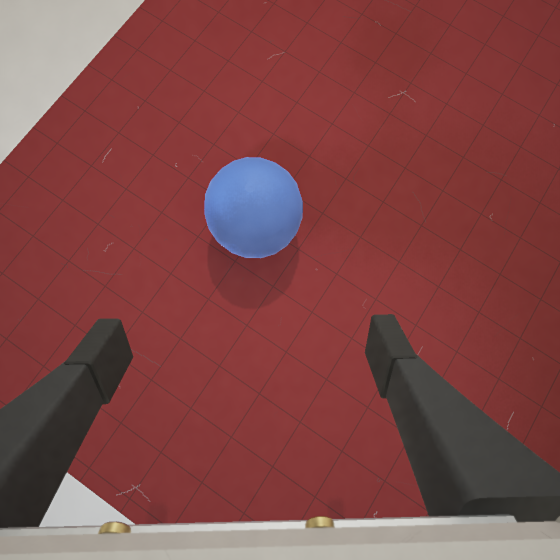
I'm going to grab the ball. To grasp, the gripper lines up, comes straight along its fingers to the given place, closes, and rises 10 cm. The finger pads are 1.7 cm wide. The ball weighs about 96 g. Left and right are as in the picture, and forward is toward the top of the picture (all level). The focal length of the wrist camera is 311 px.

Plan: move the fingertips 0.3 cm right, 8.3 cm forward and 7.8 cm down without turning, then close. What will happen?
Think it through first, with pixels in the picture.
Open fingertips: (197, 207) and (332, 206)
Their height above the table: 4.4 cm
Way in: clear.
The fingers overlap it by 2.5 cm from their tips.
Width at the pads: 6.3 cm
Once gripped, the pads press on it about 15° from head-on.
Weight: about 96 g
Center of mass: (254, 209)
The pads can hold that.
Answer: It's held firmly, and lifts cleanly.

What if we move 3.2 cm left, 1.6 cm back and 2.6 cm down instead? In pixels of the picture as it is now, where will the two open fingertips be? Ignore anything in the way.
(79, 372) and (280, 369)

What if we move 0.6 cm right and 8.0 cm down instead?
(198, 334) and (340, 332)

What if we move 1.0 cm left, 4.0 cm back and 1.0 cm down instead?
(106, 445) and (339, 440)

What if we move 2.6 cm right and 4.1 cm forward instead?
(203, 231) and (428, 229)

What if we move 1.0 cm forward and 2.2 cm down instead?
(153, 314) and (352, 311)

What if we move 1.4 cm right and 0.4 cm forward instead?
(167, 326) and (404, 322)

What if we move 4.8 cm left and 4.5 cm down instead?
(74, 336) and (249, 333)

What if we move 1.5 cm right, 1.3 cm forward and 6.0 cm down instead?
(206, 311) and (362, 309)
